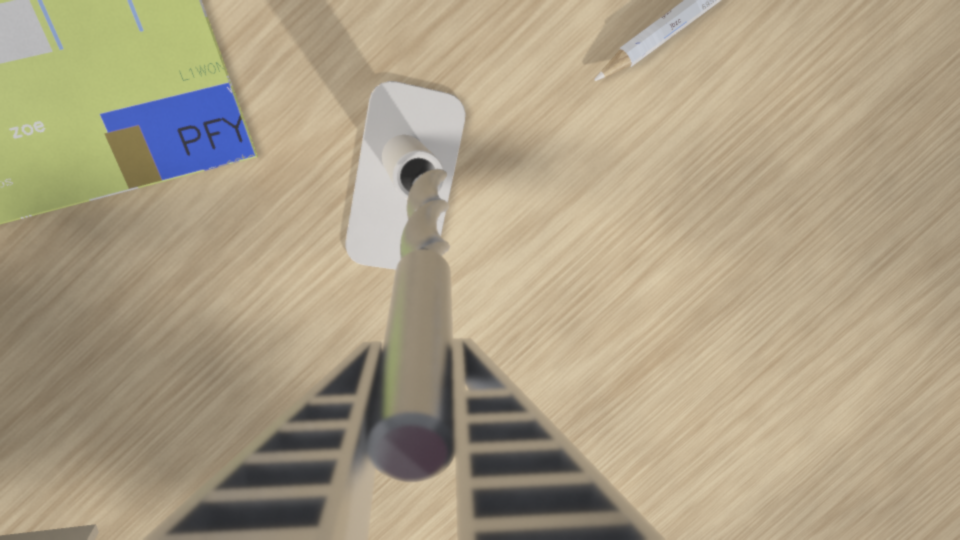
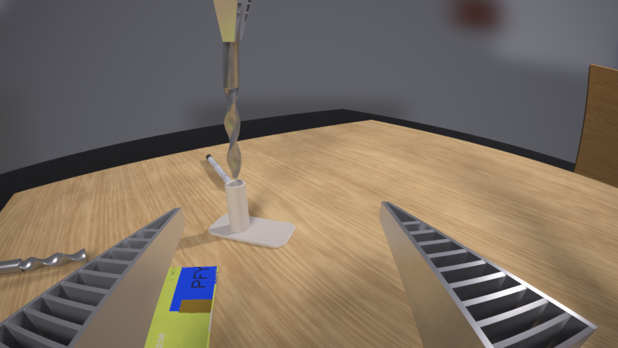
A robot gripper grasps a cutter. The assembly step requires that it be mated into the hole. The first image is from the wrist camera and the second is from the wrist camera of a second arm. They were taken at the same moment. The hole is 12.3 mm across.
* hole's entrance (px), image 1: [419, 176]
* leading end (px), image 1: [429, 179]
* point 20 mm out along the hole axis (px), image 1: [428, 189]
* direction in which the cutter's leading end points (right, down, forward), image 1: [-0.06, -0.41, 0.91]
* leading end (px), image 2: [234, 174]
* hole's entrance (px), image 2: [234, 183]
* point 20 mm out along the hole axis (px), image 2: [232, 159]
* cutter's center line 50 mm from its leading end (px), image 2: [231, 116]
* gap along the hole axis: 6.2 mm
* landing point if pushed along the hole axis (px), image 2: [235, 181]
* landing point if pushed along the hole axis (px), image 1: [426, 176]
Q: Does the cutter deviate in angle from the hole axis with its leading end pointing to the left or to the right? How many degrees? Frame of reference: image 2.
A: left, 2 deg
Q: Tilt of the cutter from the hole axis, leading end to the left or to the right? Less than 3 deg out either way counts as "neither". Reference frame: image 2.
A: neither
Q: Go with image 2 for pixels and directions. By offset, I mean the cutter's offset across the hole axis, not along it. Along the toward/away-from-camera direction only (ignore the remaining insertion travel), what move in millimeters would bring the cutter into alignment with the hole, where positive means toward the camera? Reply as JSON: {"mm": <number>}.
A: {"mm": 2.4}
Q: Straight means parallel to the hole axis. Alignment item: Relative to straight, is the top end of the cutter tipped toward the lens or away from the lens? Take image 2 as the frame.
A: The top end is tipped 11° toward the lens.
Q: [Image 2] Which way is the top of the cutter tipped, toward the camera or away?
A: toward
